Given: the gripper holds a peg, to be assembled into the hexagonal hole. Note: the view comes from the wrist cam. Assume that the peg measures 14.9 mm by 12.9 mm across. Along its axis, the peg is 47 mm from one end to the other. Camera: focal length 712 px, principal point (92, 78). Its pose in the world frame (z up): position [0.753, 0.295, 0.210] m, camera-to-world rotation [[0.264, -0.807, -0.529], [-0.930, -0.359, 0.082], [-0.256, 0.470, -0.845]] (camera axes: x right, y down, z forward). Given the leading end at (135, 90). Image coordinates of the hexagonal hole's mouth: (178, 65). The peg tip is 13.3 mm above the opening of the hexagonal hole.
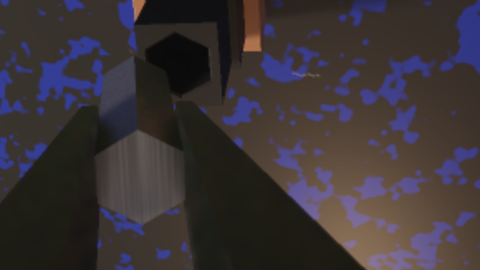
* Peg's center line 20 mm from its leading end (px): (137, 120)
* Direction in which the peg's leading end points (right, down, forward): [0.05, -0.26, 0.96]
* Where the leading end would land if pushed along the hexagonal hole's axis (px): (147, 61)
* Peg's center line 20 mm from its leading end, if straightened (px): (113, 142)
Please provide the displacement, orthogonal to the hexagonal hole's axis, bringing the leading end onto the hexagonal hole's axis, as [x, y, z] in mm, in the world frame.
[1.8, -6.8, 0.0]
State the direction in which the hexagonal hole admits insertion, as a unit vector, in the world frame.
[0.00, 0.00, -1.00]
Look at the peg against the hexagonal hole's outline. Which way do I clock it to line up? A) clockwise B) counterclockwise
B
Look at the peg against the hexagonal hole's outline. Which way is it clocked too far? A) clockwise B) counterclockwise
A
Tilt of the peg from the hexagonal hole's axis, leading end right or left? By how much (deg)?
Left, 8°
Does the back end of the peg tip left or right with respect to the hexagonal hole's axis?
Right
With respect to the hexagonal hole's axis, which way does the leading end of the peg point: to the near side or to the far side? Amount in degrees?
Far side, 17°
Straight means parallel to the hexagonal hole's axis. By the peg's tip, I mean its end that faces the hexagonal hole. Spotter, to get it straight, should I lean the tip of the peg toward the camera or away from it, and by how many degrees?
Toward the camera, 17°
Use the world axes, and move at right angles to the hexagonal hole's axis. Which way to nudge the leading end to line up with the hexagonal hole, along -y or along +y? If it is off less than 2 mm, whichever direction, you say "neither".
-y
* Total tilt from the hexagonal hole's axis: 18°
